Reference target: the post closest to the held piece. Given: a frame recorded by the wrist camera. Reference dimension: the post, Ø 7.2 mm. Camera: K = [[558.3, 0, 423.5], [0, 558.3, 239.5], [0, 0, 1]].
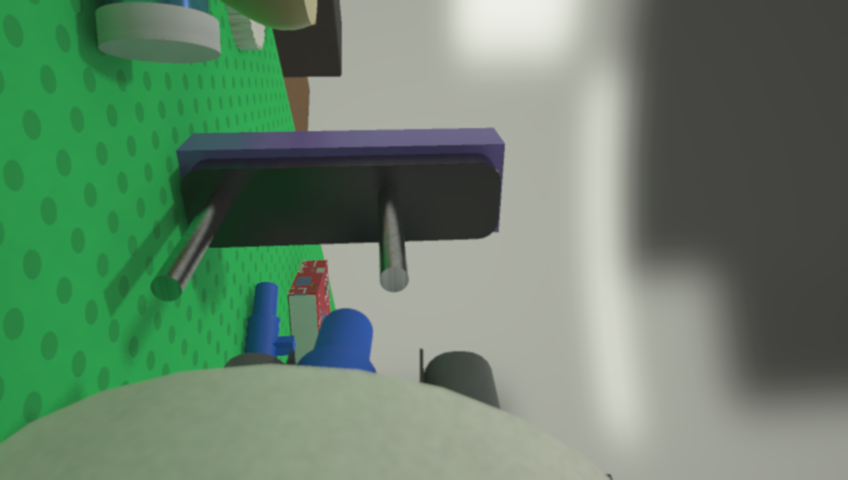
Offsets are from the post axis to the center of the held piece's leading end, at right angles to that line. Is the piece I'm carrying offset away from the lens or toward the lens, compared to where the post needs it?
It's offset away from the lens.
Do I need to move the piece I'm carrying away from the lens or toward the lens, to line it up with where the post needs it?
I need to move it toward the lens.
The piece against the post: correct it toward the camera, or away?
toward the camera
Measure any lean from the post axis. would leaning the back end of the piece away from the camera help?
yes
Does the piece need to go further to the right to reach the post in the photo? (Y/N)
Y
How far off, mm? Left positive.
10.8 mm
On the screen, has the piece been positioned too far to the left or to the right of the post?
It has been positioned too far to the left.
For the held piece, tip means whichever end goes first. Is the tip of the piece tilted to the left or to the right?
The tip is tilted to the right.
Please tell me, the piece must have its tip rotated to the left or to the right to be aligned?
To the left.
